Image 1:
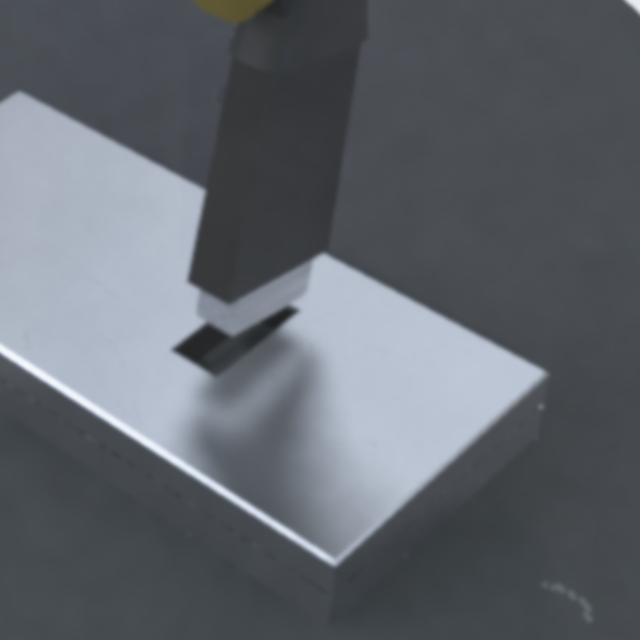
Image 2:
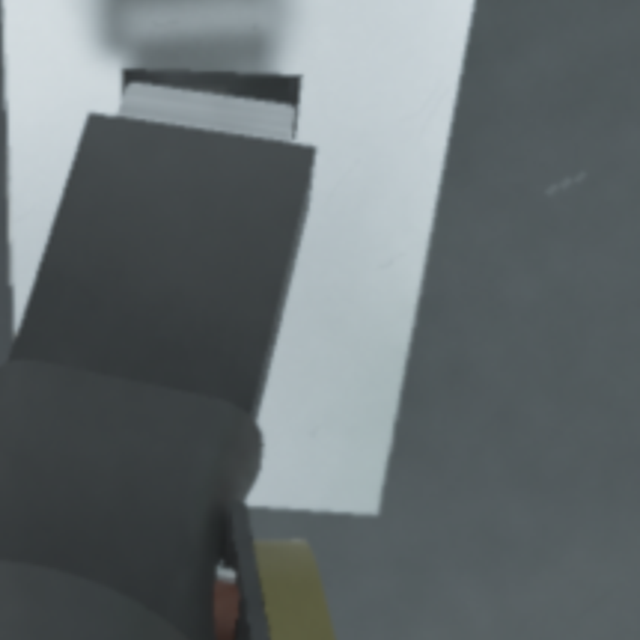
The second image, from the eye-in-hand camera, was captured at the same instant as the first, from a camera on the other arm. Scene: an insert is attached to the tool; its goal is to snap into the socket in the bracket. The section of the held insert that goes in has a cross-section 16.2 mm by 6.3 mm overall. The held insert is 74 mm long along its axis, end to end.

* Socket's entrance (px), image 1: (236, 330)
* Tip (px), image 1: (251, 306)
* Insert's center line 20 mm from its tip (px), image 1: (274, 178)
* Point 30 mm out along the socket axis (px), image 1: (244, 156)
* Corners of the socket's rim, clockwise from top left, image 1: (174, 349), (255, 287), (296, 310), (215, 374)
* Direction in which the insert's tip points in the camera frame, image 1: [-0.05, 0.82, 0.57]
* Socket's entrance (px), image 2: (209, 104)
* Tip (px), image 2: (209, 118)
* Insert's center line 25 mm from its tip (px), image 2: (160, 292)
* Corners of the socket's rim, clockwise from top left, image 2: (125, 72), (298, 77), (291, 136), (123, 129)
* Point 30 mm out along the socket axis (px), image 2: (219, 311)
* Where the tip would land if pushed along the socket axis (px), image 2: (207, 86)
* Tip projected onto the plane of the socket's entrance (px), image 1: (249, 336)

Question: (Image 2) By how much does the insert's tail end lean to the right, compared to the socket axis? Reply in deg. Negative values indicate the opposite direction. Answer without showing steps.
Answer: -11

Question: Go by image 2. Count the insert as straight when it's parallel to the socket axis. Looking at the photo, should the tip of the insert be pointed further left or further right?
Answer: It should be pointed further left.

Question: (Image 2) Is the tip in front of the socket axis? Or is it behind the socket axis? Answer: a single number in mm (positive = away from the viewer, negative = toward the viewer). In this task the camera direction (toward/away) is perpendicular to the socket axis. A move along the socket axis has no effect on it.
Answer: -2.2

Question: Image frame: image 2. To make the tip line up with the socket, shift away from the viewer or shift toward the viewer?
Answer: Away

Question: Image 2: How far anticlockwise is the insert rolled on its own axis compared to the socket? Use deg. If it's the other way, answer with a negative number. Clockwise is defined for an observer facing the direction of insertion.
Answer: 0
